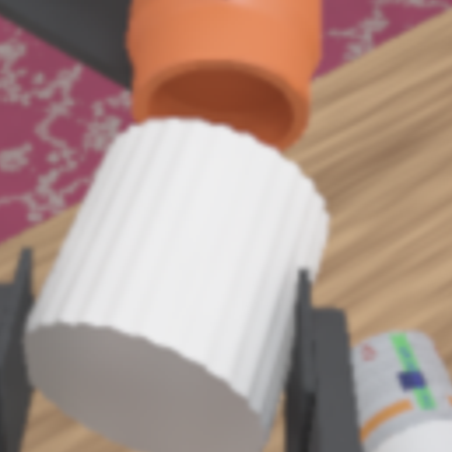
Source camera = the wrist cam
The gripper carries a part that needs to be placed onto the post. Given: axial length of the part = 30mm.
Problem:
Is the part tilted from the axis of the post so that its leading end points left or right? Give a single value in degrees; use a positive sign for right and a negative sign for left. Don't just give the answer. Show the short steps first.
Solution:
Leading end at (215, 196)
20 mm back along its center line: (166, 326)
If it were straight, that would be at (207, 334)
The difference has a component of 41.5 px left
At about 8.08 px/mm, that's 41.5 / 8.08 = 5.1 mm
Its back end leans asin(5.1 / 20) = 15° that way, so its leading end points right
Final answer: 15
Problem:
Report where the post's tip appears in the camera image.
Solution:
(220, 114)
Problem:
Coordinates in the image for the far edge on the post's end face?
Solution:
(217, 164)
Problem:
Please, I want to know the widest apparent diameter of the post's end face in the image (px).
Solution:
172 px
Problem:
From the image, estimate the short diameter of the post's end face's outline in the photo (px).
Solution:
105 px
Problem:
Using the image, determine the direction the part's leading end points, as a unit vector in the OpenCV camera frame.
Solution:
[0.32, -0.65, 0.69]
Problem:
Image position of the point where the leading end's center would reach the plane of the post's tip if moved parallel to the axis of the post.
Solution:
(220, 115)
